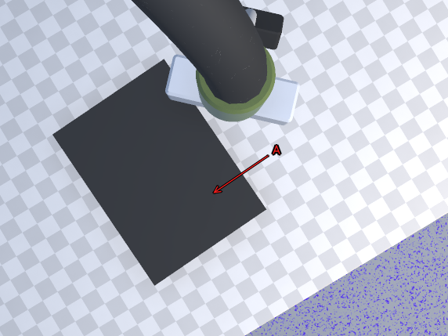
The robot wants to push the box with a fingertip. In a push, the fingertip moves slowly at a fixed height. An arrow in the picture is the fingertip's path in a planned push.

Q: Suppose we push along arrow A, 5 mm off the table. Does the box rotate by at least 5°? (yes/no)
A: yes
